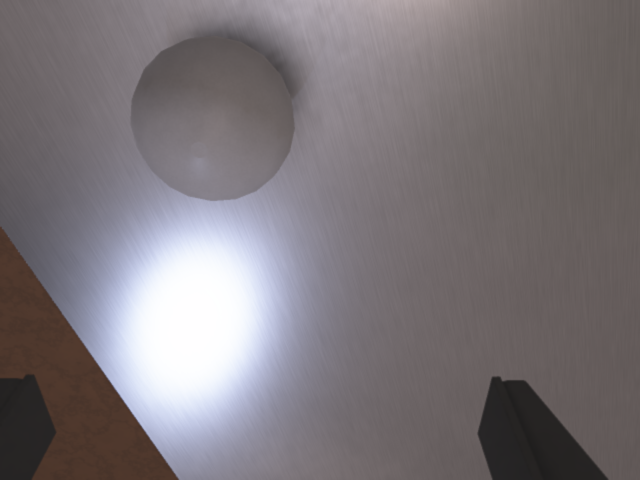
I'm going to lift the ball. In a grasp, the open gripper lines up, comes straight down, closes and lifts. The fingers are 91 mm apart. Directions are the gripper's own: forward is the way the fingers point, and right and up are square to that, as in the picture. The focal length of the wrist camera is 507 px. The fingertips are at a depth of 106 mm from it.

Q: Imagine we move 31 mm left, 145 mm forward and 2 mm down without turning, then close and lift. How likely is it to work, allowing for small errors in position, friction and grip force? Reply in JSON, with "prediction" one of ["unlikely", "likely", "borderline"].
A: {"prediction": "borderline"}

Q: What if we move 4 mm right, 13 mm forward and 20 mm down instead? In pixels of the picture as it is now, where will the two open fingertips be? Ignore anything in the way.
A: (109, 417) and (471, 418)
